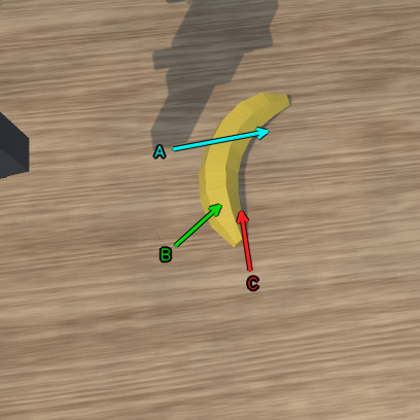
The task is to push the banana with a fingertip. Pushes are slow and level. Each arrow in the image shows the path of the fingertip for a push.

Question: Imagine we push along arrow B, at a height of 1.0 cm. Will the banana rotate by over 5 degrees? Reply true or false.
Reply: true
